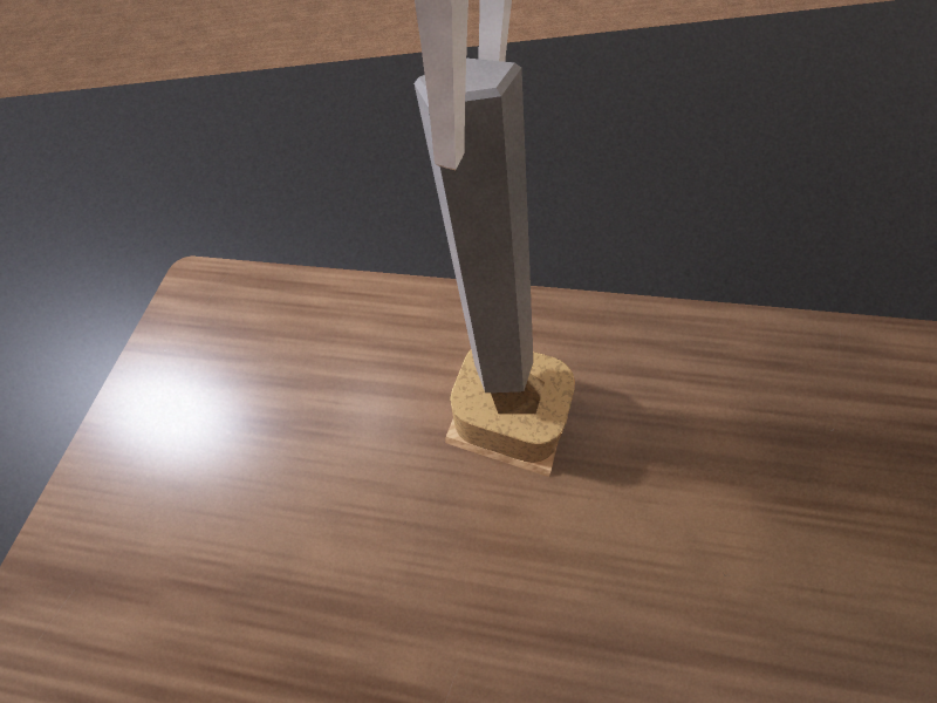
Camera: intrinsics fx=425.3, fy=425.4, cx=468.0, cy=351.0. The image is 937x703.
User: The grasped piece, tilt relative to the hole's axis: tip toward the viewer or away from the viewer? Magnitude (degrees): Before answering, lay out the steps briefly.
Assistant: Tip at [504, 373]
50 mm back along its center line: [491, 274]
If it were straight, that would be at [510, 290]
The difference has a component of 16.4 px away from the viewer
At about 2.63 px/mm, that's 16.4 / 2.63 = 6.2 mm
Its tail end leans asin(6.2 / 50) = 7° that way, so its tip points toward the viewer
Final answer: toward, 7 deg

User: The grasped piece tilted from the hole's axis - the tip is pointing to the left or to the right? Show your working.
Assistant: Tip at [504, 373]
50 mm back along its center line: [491, 274]
If it were straight, that would be at [510, 290]
The difference has a component of 21.4 px to the left
At about 3.4 px/mm, that's 21.4 / 3.4 = 6.3 mm
Its tail end leans asin(6.3 / 50) = 7° that way, so its tip points to the right
Final answer: right
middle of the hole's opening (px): [516, 390]
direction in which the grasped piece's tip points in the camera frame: [0.14, 0.63, 0.76]
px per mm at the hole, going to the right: 2.4
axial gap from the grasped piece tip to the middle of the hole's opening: 13.3 mm
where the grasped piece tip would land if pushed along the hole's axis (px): [503, 388]
